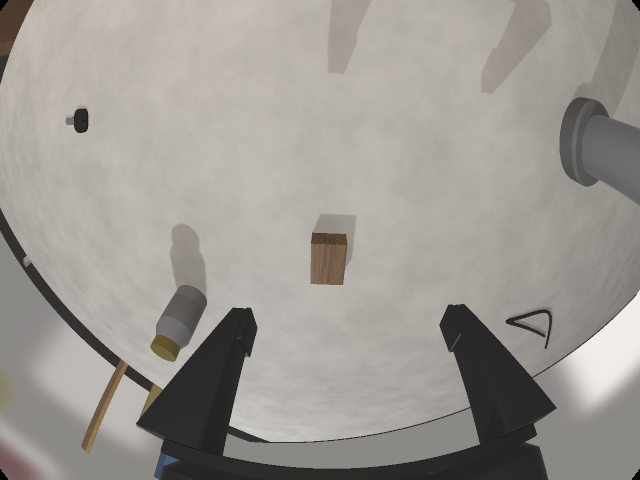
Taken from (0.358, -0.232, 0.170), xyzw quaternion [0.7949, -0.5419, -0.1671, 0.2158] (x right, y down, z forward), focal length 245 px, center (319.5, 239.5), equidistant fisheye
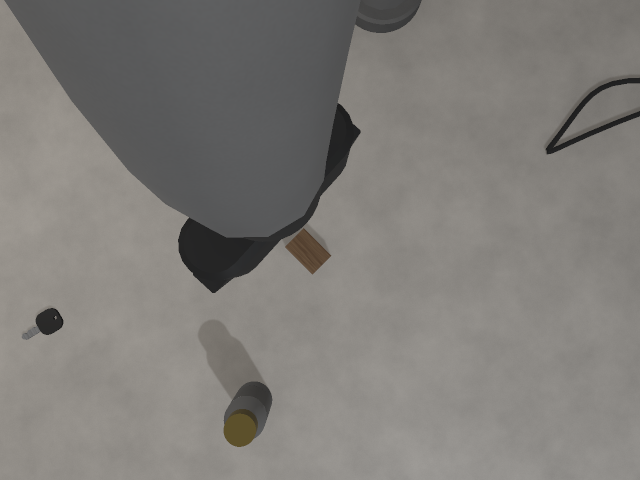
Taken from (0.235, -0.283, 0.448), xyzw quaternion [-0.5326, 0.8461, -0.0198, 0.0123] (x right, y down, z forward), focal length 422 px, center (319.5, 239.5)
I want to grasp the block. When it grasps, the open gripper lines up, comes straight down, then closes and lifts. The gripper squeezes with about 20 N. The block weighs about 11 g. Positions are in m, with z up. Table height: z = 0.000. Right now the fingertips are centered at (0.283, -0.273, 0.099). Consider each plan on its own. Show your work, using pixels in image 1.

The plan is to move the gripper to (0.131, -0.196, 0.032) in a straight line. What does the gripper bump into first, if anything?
Path of the gripper's tip: (352, 320) to (213, 331)
Height above the table: 0.099 m to 0.032 m
After 0.130 m, a finger hits the bottle at (157, 362).
Answer: The bottle

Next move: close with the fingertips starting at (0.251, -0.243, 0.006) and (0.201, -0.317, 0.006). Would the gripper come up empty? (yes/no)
Open fingertips: (292, 243) and (350, 306)
Their height above the table: 0.006 m
Way in: clear.
The fingers overlap it by 0.010 m from their tips.
They meet a corner or a slope.
That's too steep for friction to hold.
Answer: yes

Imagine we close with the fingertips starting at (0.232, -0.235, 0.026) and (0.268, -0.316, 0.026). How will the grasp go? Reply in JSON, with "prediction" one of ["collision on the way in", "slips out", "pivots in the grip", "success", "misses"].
Open fingertips: (271, 272) and (387, 269)
Their height above the table: 0.026 m
Way in: clear.
Between the pads: nothing. They close 0.010 m short of it.
Answer: {"prediction": "misses"}

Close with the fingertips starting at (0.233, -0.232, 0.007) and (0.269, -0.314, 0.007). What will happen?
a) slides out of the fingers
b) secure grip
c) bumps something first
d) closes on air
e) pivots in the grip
Open fingertips: (273, 255) and (380, 253)
Their height above the table: 0.007 m
Way in: clear.
The fingers overlap it by 0.009 m from their tips.
Width at the pads: 0.027 m
Once gripped, the pads press on it head-on.
Weight: about 11 g
Center of mass: (328, 259), 0.004 m horizontally from the middle of where it's gripped
The pads can hold that.
Answer: b

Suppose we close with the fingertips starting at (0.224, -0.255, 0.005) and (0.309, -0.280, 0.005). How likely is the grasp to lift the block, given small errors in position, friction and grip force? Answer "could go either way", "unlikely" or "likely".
Open fingertips: (296, 271) and (365, 195)
Their height above the table: 0.005 m
Way in: clear.
The fingers overlap it by 0.011 m from their tips.
They meet a corner or a slope.
That's too steep for friction to hold.
Answer: unlikely

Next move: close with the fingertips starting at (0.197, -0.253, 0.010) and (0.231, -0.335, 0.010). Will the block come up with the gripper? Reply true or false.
Open fingertips: (285, 294) and (381, 293)
Their height above the table: 0.010 m
Way in: clear.
Between the pads: nothing. They close 0.010 m to the side of it.
Answer: false

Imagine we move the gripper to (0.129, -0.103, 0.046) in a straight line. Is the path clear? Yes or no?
Path of the gripper's tip: (352, 320) to (133, 310)
Height above the table: 0.099 m to 0.046 m
After 0.216 m, a finger hits the bottle at (173, 326).
Answer: No
